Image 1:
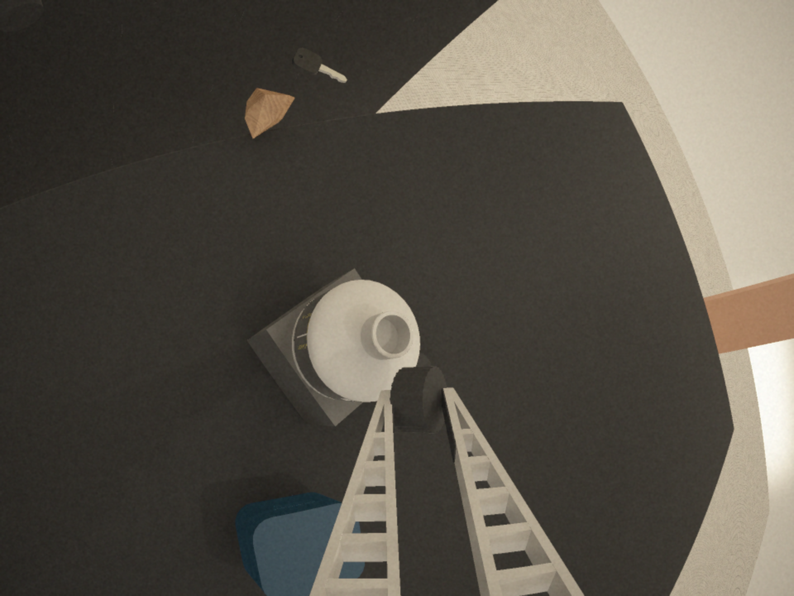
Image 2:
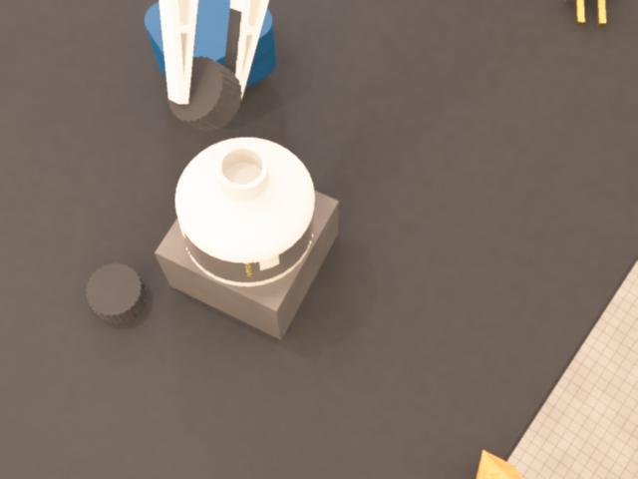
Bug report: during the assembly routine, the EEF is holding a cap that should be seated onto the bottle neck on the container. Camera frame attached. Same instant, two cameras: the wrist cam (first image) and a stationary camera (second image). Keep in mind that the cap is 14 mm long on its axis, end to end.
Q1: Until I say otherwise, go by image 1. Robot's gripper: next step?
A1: Swing the cap's rear end 4° toward the top of the picture and 33° to the near side, pivoting on its leading end. Shift the cap 28.5 mm toward the top of the picture and 3.5 mm to the far side. Then guide it straight on.
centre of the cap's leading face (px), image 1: (405, 399)
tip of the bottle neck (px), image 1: (393, 334)
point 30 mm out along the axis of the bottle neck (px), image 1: (431, 325)
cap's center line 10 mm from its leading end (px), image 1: (427, 399)
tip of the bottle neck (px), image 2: (242, 166)
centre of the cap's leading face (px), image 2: (214, 99)
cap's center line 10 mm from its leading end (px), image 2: (200, 91)
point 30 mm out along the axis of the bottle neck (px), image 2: (237, 125)
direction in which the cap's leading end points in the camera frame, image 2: [0.47, 0.18, 0.86]
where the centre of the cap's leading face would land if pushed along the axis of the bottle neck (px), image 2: (216, 113)
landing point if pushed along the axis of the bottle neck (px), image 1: (393, 399)
